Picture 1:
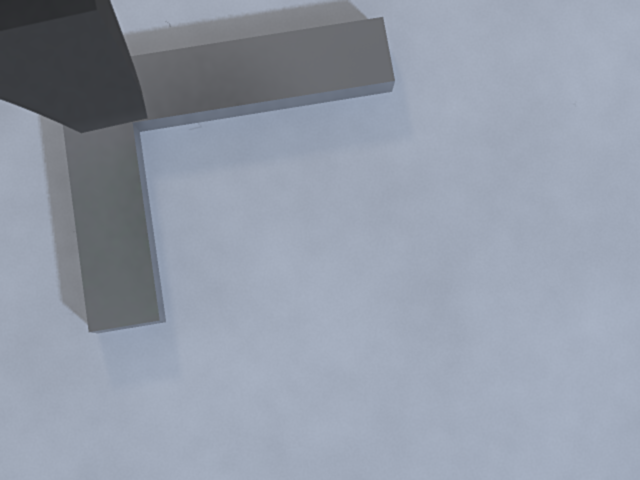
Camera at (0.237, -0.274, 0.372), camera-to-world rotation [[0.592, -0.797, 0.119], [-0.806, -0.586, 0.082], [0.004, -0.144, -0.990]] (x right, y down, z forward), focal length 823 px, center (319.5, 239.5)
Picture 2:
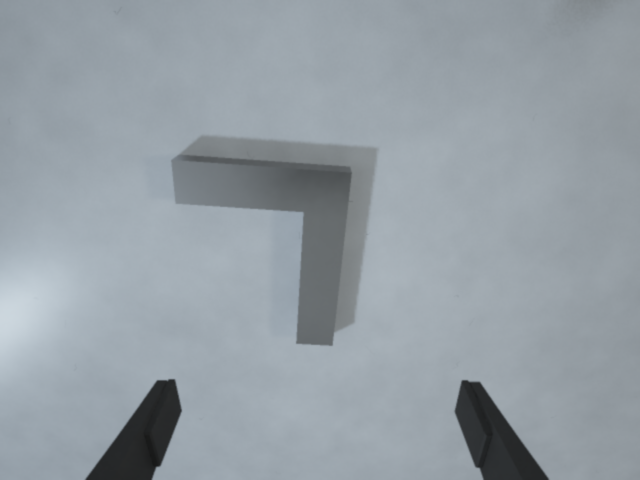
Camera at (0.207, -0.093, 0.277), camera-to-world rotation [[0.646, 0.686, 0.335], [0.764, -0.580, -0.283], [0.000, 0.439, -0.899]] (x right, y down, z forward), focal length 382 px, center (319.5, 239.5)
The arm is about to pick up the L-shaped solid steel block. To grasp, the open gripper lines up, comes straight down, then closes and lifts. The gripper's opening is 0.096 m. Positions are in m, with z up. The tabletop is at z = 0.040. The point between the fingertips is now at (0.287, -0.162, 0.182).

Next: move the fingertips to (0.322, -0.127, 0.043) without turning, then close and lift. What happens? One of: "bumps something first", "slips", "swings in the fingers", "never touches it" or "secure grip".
bumps something first

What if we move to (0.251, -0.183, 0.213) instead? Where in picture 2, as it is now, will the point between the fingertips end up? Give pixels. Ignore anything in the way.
(164, 450)

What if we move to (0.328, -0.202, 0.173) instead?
(307, 472)

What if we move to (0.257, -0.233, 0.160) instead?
(144, 393)

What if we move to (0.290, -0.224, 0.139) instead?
(227, 385)
